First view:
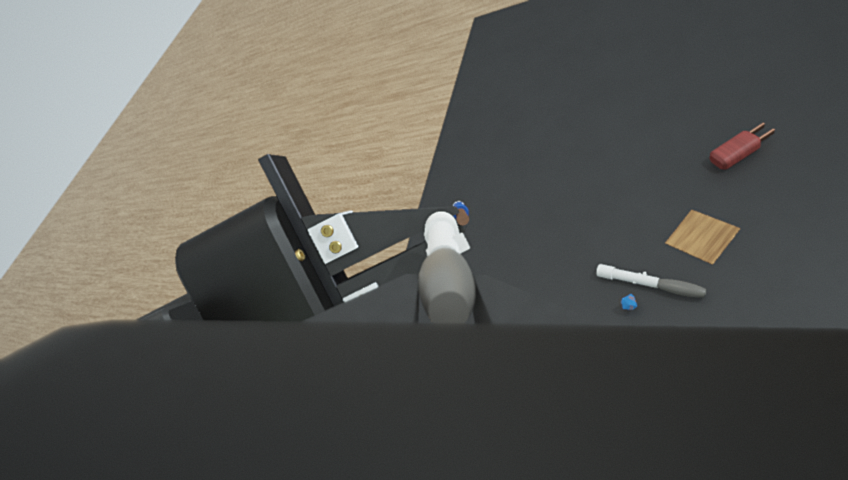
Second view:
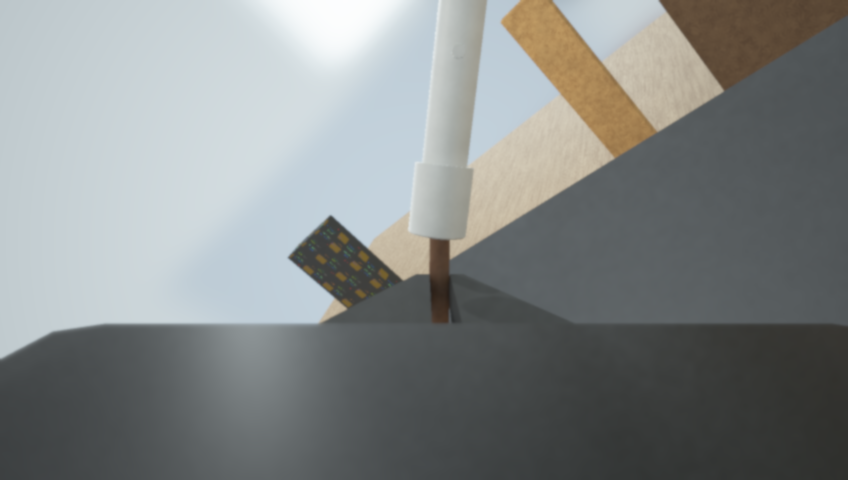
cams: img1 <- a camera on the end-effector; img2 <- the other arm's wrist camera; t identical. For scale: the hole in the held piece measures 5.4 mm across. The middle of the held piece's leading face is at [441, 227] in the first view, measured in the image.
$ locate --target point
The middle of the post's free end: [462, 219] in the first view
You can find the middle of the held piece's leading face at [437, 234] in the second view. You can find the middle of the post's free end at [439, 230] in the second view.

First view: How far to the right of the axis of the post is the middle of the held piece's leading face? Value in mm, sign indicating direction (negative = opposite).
-9.0
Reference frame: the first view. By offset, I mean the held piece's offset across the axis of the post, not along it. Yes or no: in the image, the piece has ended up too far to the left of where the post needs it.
Yes
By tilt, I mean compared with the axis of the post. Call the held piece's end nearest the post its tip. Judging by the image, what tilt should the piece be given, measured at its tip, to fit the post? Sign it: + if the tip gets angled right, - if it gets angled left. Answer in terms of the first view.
2°
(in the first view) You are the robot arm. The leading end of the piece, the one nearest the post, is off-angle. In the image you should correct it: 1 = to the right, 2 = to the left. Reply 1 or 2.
1
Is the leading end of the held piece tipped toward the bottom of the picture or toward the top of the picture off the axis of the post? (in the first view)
up
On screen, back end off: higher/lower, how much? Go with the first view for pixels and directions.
Lower, 5°
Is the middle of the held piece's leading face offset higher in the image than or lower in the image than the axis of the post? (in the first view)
lower
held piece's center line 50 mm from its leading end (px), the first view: [443, 254]
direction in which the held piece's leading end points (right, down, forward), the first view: [0.02, -0.19, 0.98]
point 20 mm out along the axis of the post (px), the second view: [440, 149]
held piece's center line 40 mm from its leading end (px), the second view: [457, 49]
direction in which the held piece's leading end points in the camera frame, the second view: [-0.10, 0.98, 0.18]
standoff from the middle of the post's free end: 0.8 mm
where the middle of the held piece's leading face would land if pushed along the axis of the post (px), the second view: [436, 237]
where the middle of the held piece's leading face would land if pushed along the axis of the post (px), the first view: [441, 227]
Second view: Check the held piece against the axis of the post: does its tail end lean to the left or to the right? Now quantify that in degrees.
right, 6 degrees
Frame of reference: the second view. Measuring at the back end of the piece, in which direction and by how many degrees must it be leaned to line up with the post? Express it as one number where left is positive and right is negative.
+6°
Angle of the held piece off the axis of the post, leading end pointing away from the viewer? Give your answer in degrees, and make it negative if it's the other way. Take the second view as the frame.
0
